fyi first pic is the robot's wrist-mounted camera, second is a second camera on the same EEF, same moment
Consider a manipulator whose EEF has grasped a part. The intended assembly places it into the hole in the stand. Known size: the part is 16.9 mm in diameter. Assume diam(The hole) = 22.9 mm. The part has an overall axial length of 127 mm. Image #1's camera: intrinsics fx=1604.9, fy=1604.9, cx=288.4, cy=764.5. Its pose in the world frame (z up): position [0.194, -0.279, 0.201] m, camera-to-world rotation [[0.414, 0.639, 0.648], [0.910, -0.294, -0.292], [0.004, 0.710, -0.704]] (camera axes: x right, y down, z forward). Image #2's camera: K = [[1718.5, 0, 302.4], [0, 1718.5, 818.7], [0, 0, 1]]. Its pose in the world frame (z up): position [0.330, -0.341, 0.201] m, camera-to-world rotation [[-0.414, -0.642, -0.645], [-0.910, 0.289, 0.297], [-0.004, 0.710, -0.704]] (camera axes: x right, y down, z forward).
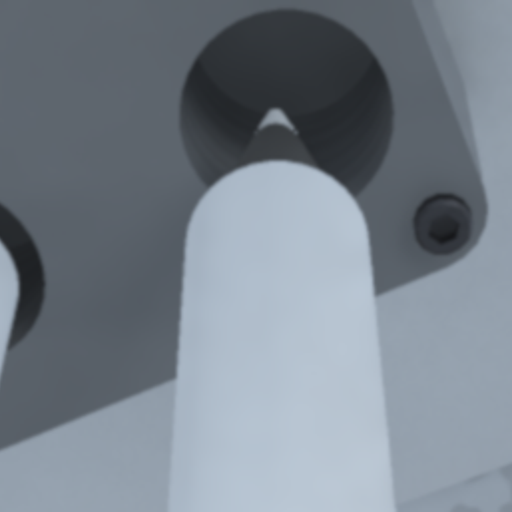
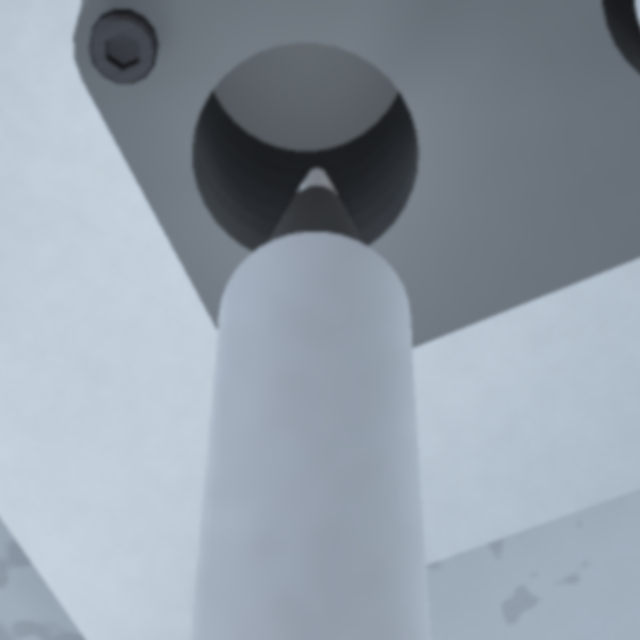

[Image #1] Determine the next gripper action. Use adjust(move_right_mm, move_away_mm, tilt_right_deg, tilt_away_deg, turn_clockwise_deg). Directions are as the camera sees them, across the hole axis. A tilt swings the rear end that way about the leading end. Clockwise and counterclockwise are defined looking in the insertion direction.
adjust(1.2, 1.1, -1, 0, 0)
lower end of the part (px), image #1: (275, 117)
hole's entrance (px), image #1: (286, 120)
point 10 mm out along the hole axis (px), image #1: (286, 162)
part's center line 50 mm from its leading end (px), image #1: (279, 373)
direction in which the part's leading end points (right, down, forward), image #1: [-0.01, -0.71, 0.70]
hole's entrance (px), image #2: (305, 159)
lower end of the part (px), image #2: (317, 177)
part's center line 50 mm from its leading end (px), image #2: (312, 456)
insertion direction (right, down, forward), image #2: [0.00, -0.71, 0.70]
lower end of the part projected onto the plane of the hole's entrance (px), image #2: (316, 169)
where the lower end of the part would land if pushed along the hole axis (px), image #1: (275, 110)
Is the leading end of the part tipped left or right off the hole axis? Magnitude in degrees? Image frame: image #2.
right, 1 deg
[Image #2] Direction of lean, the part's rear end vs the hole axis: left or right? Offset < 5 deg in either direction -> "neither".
neither
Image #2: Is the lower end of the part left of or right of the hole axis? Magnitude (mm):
right, 1.2 mm
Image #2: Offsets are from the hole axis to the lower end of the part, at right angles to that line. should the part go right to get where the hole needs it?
no
